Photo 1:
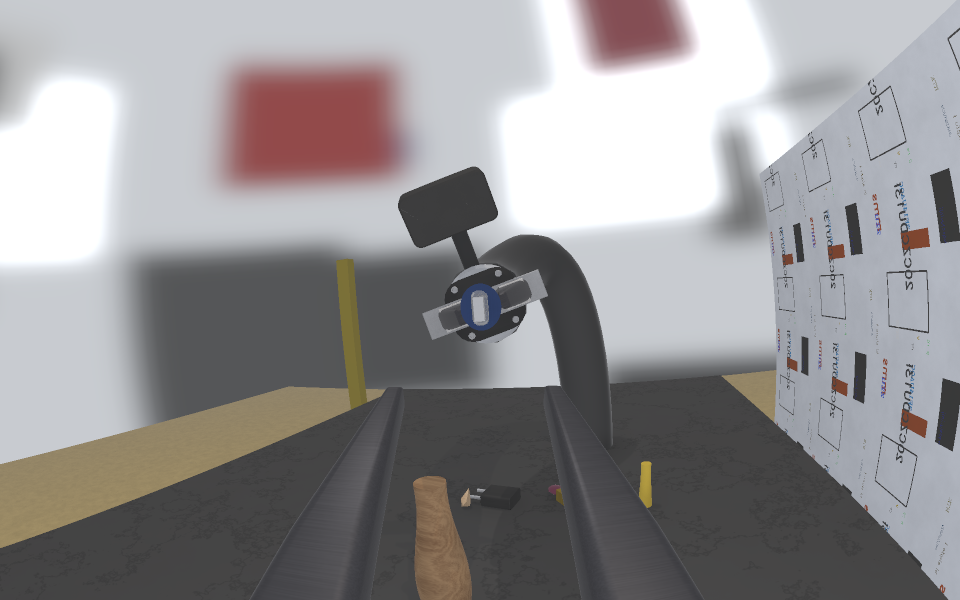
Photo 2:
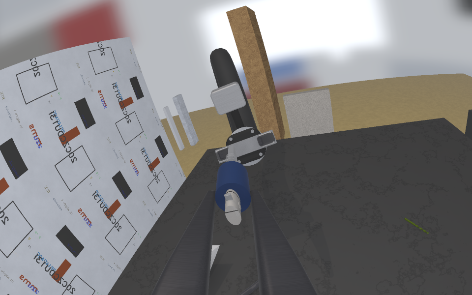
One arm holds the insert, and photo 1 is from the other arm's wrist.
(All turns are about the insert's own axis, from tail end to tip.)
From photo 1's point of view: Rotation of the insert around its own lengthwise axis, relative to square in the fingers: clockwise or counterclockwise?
Clockwise
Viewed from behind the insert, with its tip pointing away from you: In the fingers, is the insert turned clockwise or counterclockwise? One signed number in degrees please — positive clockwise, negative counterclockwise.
-16
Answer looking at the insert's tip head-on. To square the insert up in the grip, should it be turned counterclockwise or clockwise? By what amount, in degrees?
16 degrees counterclockwise
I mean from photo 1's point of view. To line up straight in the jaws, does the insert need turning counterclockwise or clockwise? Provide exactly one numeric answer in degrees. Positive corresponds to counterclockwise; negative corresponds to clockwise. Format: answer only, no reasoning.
+16
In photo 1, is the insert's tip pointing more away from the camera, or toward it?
Toward
